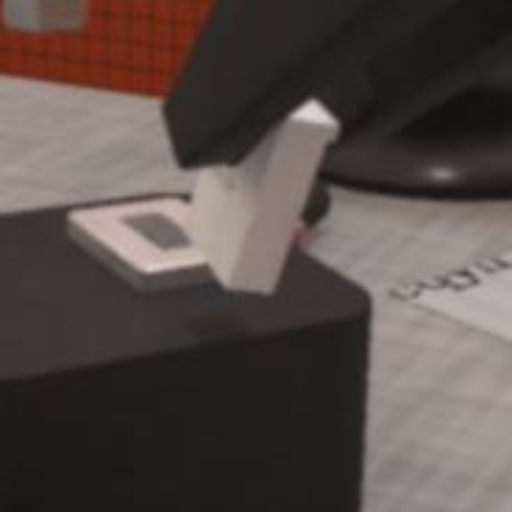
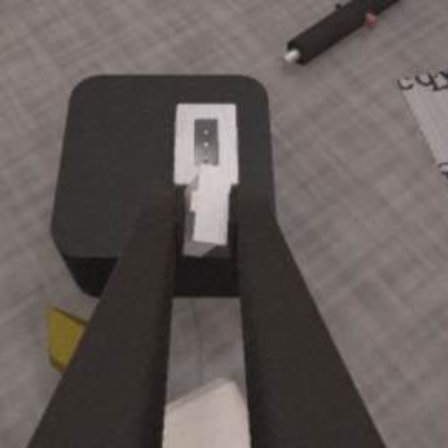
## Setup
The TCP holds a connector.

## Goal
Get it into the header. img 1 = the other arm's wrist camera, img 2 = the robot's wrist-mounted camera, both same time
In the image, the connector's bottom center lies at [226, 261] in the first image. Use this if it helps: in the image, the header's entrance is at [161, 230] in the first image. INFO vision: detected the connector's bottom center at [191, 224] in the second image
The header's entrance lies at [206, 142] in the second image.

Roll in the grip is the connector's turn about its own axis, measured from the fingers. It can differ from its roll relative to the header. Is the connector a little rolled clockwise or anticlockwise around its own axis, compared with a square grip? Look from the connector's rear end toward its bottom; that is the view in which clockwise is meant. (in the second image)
clockwise
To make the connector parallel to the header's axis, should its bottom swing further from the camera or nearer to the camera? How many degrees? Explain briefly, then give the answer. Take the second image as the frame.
Bottom at [191, 224]
20 mm back along its center line: [209, 206]
If it were straight, that would be at [190, 188]
The difference has a component of 16.8 px nearer to the camera
At about 4.06 px/mm, that's 16.8 / 4.06 = 4.1 mm
Its rear end leans asin(4.1 / 20) = 12° that way, so its bottom points further from the camera
Answer: nearer, 12 degrees
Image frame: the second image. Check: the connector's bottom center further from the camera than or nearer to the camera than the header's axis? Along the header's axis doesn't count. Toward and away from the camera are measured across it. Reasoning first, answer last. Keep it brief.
The second image: bottom at [191, 224], header at [206, 142]
The first image: bottom at [226, 261], header at [161, 230]
Let g be the gap along the axis, d the offset away from the second image's camera, and s the offset to the right in the second image
s ≈ -4.3 mm
In the second image it looks -20.6 mm out along the axis: 0.51 g + 0.86 d + 0.02 s = -20.6
In the first image it looks -3.8 mm out along the axis: 0.95 g + 0.28 d + 0.14 s = -3.8
Solving: g = 4.4 mm, d = -26.5 mm
Answer: nearer
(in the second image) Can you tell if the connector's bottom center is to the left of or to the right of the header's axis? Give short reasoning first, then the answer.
Bottom at [191, 224], header at [206, 142]
Gap along the axis ≈ 4.6 mm
Pushed straight in, it lands at [192, 231]
Its miss has a component of 15.8 px to the left
Scale that way ≈ 3.7 px/mm
Offset = 15.8 / 3.7 = 4.3 mm
Answer: left
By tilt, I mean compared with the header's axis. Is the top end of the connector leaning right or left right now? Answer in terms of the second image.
Right
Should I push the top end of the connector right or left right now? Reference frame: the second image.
Left
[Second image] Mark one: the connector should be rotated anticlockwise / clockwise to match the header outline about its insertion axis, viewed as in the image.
anticlockwise
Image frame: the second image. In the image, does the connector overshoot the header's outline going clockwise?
Yes.
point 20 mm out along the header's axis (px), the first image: [159, 87]
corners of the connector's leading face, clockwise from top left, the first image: [180, 228], [226, 234], [273, 295], [225, 290]
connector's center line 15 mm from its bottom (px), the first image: [263, 151]
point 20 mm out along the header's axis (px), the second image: [206, 101]
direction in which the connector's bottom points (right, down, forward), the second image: [-0.22, 0.36, 0.91]
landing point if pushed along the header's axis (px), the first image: [225, 296]
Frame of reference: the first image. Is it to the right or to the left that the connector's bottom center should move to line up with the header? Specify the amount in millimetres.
left, 8.6 mm
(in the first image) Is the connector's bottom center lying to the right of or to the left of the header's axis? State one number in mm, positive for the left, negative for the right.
-8.6
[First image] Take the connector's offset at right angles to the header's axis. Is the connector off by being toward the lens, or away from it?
Toward the lens, 25.6 mm.
